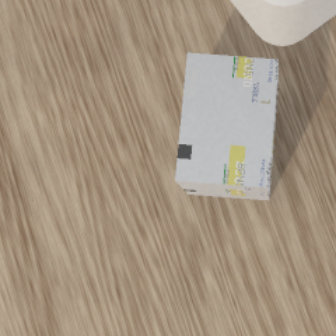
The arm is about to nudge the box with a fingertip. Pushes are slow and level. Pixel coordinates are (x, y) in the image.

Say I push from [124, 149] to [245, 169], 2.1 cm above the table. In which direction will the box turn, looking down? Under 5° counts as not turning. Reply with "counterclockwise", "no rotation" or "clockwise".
counterclockwise
